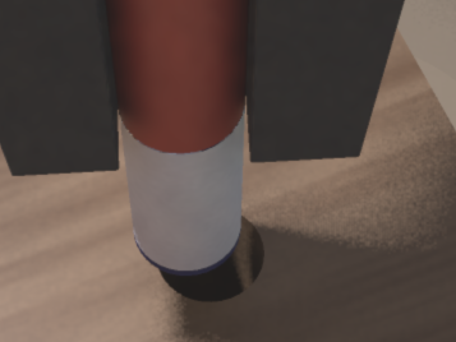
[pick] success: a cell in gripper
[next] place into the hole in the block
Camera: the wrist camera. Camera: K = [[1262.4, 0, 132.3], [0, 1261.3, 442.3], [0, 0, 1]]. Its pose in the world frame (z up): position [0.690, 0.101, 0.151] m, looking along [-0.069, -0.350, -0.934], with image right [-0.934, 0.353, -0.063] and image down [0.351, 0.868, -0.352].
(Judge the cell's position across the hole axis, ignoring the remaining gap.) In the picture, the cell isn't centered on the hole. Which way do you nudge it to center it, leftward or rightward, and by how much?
Rightward, 2.2 mm
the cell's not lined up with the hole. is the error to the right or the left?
to the left
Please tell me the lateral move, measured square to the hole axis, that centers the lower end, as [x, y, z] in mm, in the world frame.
[-2.3, 0.2, 0.0]
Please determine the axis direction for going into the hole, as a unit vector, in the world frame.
[0.00, 0.00, -1.00]
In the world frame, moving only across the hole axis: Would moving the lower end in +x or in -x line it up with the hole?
-x
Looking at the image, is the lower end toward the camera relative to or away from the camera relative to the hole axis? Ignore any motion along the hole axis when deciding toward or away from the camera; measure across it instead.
toward
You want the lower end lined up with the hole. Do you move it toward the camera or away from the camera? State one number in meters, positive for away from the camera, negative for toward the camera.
0.0006
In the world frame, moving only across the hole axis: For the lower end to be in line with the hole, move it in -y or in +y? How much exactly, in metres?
+y, 0.0002 m
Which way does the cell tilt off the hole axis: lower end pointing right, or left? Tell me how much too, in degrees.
0°
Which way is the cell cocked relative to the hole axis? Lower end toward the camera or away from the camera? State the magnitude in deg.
away, 1°
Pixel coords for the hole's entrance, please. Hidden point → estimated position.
(210, 253)
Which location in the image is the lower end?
(187, 229)
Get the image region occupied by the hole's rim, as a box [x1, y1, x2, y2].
[156, 206, 264, 302]
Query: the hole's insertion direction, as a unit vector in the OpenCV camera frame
[0.06, 0.35, 0.93]
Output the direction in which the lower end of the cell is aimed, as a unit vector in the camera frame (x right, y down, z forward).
[0.06, 0.34, 0.94]
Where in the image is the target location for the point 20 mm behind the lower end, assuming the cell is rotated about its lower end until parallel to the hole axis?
(181, 107)
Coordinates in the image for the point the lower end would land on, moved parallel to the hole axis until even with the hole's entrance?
(188, 260)
